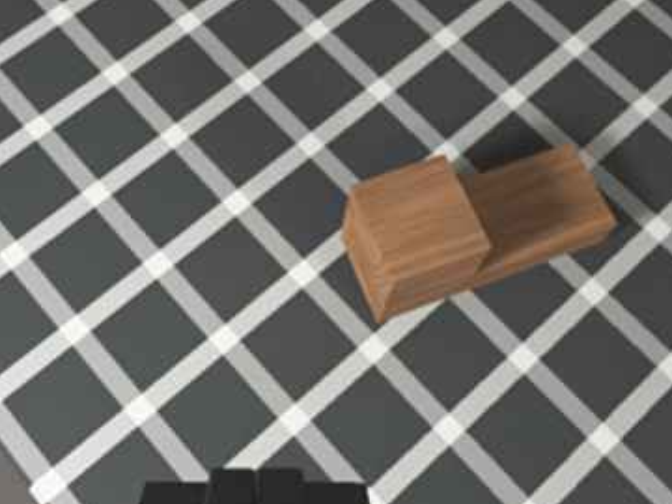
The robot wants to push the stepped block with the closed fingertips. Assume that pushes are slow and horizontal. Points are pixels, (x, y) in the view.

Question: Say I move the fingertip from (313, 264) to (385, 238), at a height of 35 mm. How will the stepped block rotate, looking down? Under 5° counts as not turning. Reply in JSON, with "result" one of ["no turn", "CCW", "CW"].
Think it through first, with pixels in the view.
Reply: In the view, it goes mostly right.
The center of mass is at (452, 232). Projected to the push's height, it's at (462, 211).
The push's line passes through the center of mass.
Pushing right, through the center of mass, slides it with almost no turn.
Answer: {"result": "no turn"}
